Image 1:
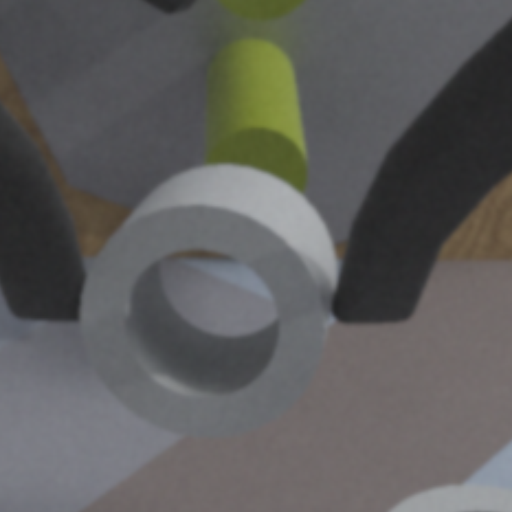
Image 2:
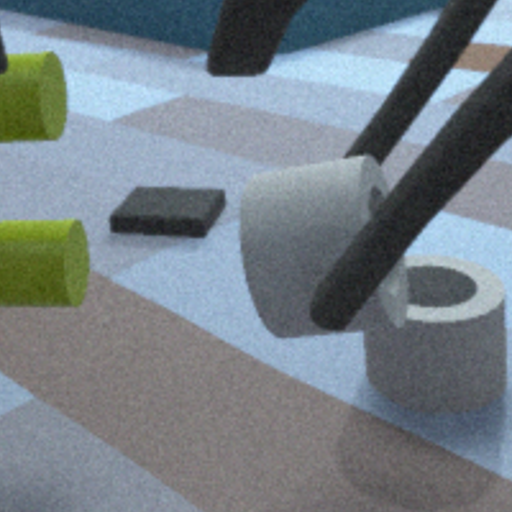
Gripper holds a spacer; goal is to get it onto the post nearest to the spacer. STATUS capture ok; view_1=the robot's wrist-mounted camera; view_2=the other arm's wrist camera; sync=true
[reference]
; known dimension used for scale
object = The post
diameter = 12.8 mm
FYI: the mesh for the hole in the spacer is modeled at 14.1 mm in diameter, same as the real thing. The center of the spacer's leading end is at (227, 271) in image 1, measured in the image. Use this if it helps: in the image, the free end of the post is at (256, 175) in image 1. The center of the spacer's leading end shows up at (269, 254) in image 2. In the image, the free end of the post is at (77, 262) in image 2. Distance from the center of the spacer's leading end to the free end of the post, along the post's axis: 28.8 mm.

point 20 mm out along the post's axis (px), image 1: (261, 253)
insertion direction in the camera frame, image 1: [-0.01, -0.51, 0.86]
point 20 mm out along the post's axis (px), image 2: (210, 261)
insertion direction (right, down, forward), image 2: [-0.97, 0.06, 0.23]
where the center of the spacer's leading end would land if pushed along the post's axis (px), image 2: (68, 257)
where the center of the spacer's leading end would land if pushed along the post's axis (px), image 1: (226, 154)
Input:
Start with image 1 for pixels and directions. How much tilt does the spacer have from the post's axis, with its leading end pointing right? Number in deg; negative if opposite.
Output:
9
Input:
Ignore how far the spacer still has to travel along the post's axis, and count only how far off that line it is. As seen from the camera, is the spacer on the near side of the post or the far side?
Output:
near
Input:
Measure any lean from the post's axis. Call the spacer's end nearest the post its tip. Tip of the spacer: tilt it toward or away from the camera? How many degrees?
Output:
Toward, 12°
